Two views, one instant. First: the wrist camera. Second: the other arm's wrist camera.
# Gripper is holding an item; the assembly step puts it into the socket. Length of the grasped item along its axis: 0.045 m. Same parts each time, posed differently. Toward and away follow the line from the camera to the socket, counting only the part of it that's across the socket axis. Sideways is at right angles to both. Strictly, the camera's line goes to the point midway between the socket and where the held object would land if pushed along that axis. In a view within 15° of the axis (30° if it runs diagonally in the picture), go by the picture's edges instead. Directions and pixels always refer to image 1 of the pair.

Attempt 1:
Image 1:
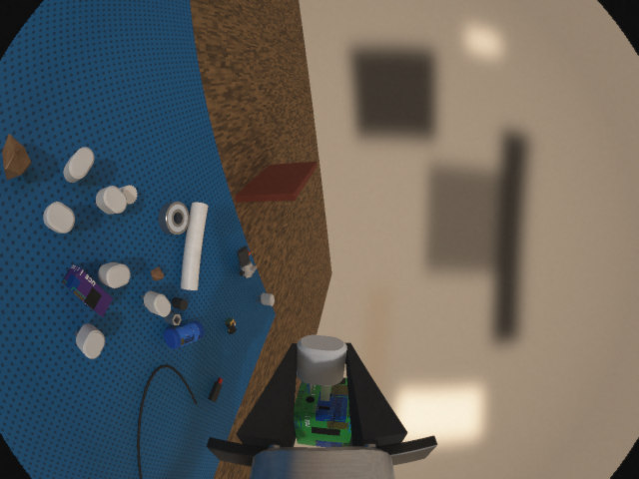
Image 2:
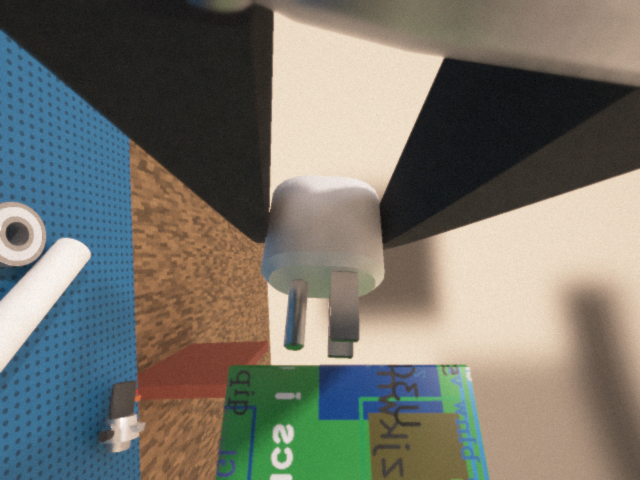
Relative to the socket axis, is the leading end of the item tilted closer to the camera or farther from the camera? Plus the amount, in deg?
6.8° closer

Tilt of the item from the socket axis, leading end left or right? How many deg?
3.0° left
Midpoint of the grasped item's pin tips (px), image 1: [318, 393]
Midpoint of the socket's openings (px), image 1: [318, 400]
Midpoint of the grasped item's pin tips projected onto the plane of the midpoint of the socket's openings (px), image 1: [318, 397]

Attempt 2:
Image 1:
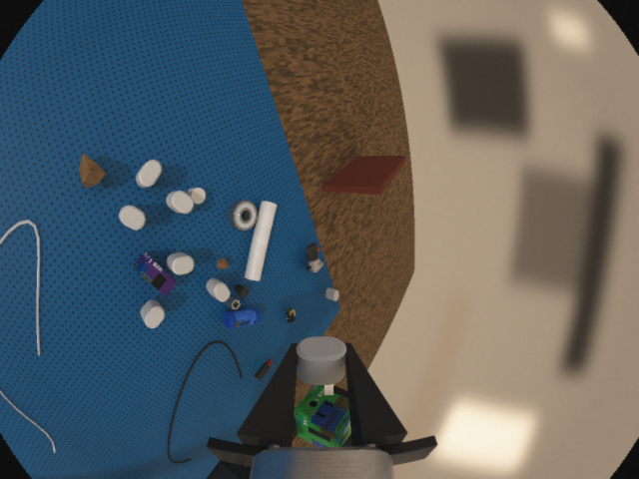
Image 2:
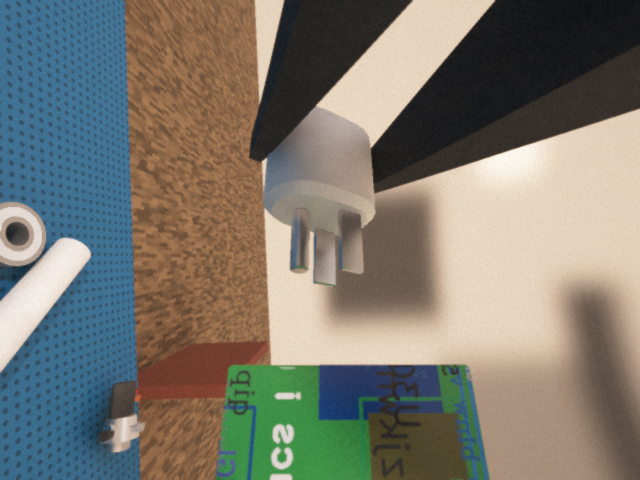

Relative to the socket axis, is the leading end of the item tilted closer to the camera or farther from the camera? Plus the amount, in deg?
1.7° farther

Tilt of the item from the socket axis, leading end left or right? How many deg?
1.0° right
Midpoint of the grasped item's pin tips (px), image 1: [321, 388]
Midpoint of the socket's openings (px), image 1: [319, 406]
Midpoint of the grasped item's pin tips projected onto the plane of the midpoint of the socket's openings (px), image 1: [321, 404]

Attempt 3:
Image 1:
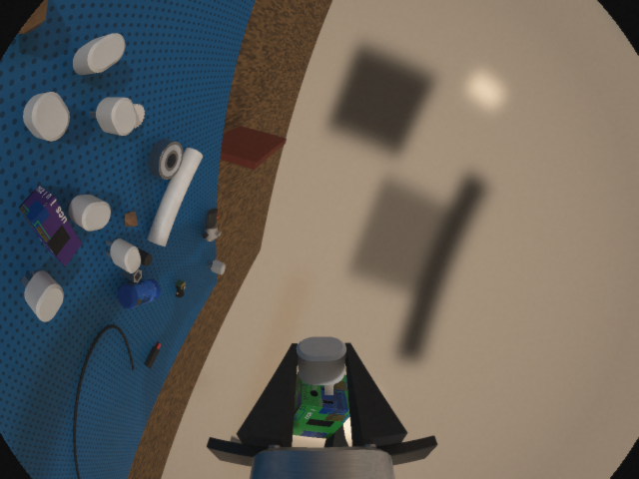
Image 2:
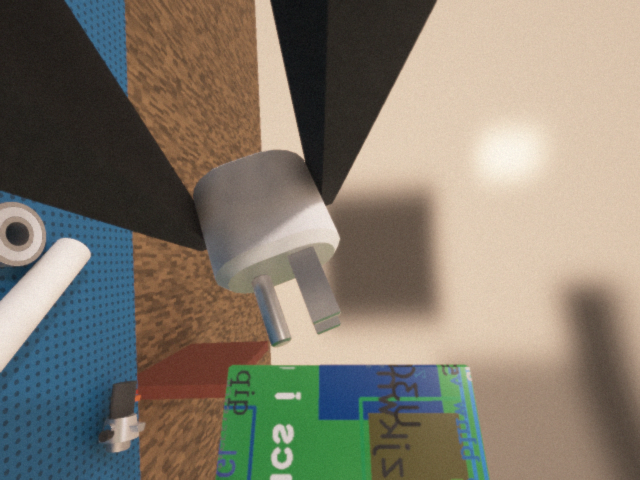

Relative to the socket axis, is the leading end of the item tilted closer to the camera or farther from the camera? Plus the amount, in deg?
11.7° farther

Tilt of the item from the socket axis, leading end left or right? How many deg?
18.3° right
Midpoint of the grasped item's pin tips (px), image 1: [321, 388]
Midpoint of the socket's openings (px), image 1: [321, 394]
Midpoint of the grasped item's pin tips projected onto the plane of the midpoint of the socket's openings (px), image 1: [317, 393]

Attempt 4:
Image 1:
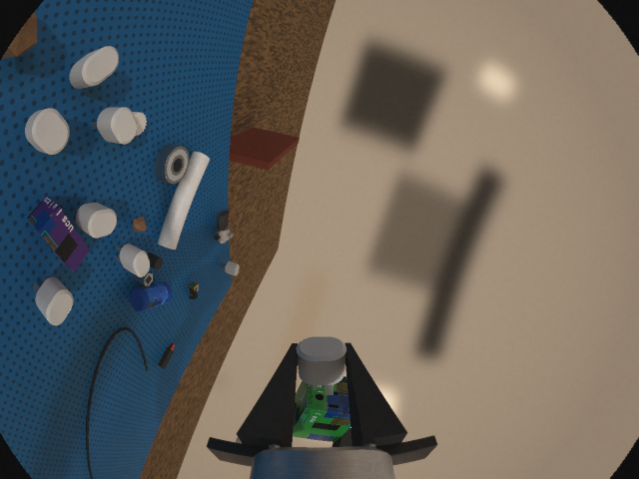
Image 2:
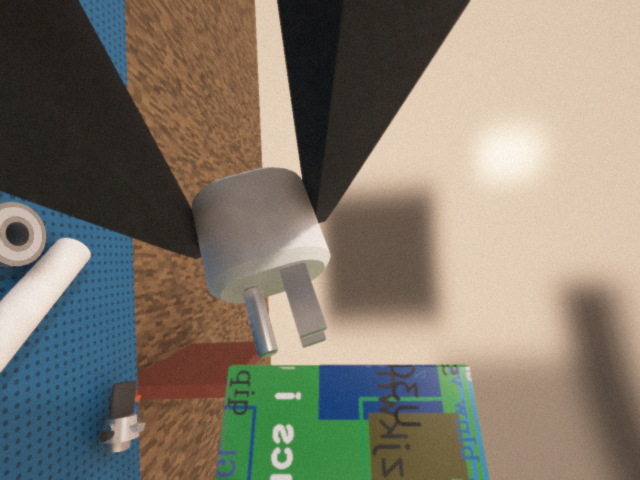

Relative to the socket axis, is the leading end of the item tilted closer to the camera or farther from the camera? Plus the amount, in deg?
8.8° farther

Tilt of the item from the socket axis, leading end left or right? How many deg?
16.8° right
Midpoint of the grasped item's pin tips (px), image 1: [321, 388]
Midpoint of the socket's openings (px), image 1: [326, 398]
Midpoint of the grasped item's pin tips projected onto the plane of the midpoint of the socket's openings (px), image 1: [319, 392]

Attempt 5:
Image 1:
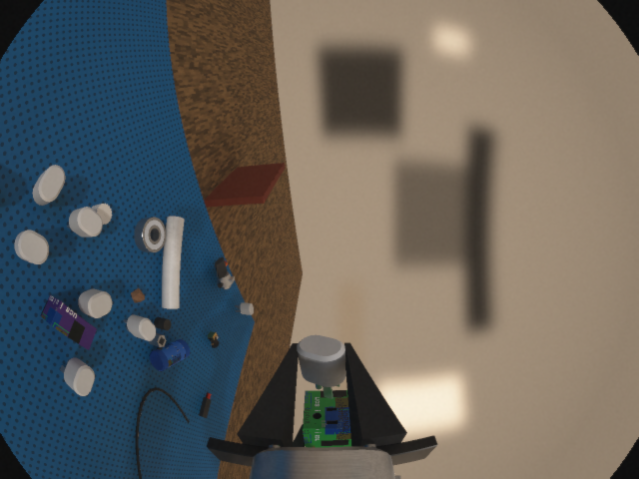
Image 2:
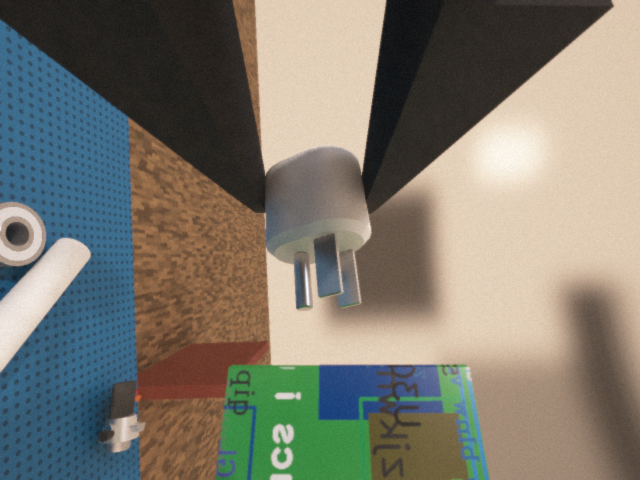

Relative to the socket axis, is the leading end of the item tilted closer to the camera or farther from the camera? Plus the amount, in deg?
1.2° farther

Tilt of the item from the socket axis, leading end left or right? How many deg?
5.0° right
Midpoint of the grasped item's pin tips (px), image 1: [326, 389]
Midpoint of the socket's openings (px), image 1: [325, 415]
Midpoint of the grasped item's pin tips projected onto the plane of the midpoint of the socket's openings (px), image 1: [325, 403]

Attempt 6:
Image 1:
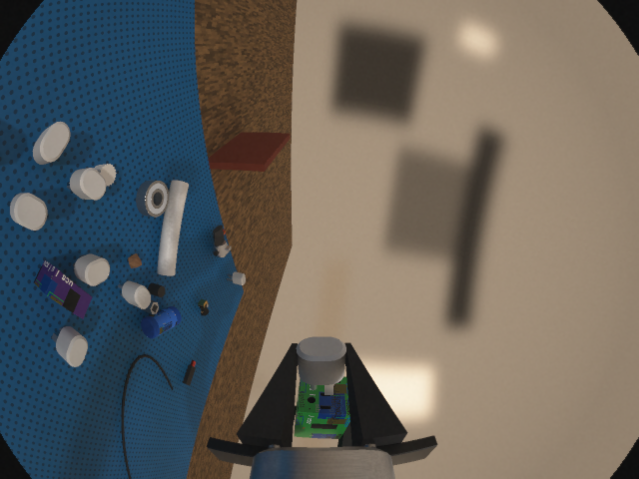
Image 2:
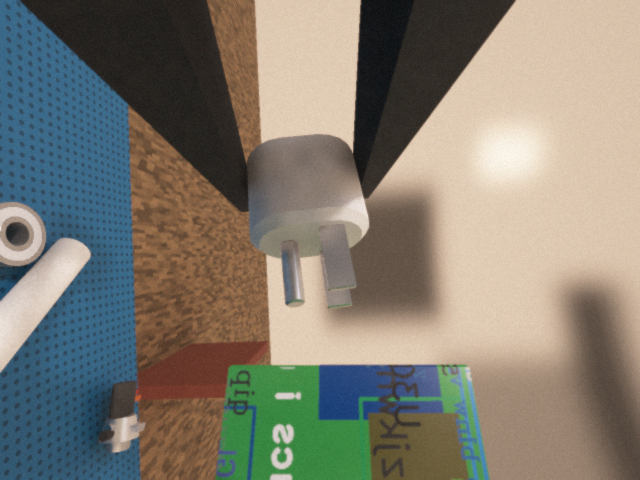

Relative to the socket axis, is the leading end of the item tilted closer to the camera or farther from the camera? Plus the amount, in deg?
0.5° closer

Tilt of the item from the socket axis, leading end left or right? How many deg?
8.3° right
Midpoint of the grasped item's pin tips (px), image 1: [321, 388]
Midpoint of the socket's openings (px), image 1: [318, 400]
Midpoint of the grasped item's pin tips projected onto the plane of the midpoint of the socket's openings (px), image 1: [318, 398]
